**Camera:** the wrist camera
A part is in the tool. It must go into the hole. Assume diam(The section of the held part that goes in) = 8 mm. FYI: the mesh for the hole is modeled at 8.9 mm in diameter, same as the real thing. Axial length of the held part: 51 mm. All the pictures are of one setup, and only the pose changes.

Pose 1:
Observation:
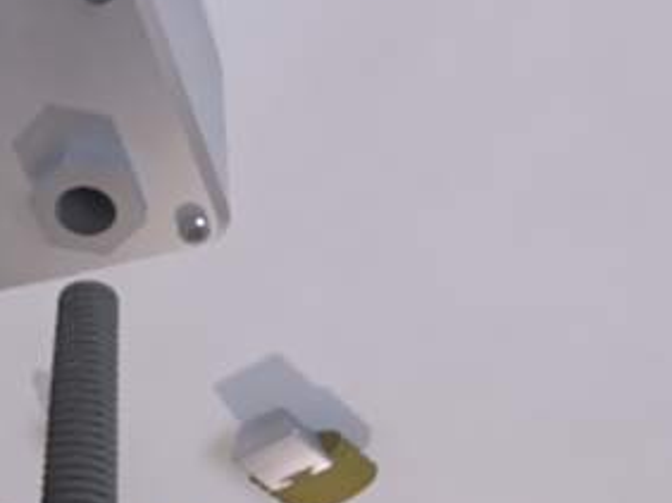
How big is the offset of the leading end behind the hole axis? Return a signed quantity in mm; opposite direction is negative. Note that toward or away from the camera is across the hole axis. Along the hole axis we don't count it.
0.8
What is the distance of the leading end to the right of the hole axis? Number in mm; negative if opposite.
2.2
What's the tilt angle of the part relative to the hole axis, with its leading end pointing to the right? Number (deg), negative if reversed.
-3

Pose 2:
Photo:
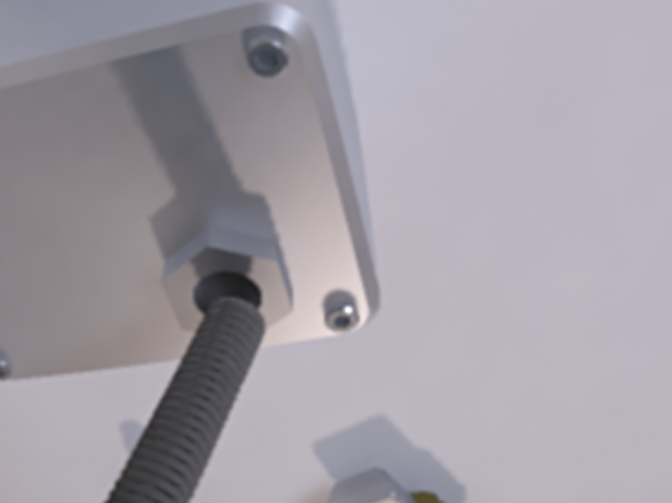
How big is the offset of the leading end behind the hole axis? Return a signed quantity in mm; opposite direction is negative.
0.9
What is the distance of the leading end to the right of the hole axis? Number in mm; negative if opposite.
1.4
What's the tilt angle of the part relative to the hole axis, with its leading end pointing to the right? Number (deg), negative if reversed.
15
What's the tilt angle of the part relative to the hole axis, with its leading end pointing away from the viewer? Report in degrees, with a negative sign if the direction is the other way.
1

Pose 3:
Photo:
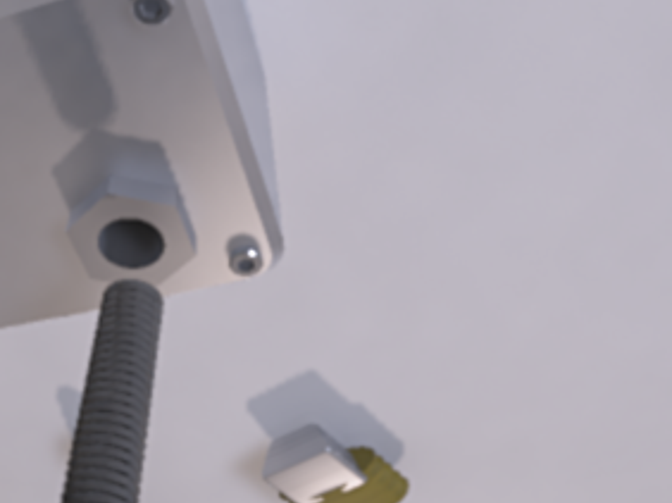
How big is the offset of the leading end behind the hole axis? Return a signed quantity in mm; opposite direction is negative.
2.4
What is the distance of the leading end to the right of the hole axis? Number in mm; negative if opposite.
1.0
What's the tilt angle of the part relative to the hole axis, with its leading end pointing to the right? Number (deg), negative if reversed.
3
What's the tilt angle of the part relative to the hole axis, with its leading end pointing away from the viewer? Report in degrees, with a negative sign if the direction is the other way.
0

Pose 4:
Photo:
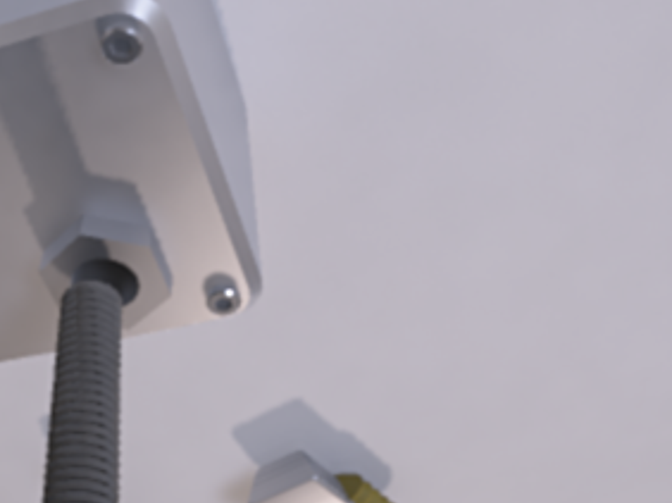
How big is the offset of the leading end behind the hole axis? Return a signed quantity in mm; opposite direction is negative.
0.8
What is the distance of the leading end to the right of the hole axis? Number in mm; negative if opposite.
-1.4
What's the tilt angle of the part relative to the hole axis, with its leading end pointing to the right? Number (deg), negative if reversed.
-3
